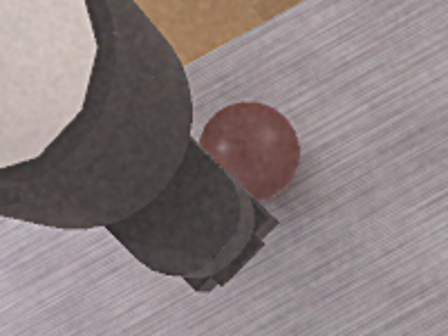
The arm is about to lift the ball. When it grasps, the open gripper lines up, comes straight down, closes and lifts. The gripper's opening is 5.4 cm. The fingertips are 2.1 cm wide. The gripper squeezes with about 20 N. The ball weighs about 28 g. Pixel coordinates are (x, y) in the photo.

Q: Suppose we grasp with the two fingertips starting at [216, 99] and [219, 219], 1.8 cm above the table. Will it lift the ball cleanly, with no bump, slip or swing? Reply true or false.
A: true
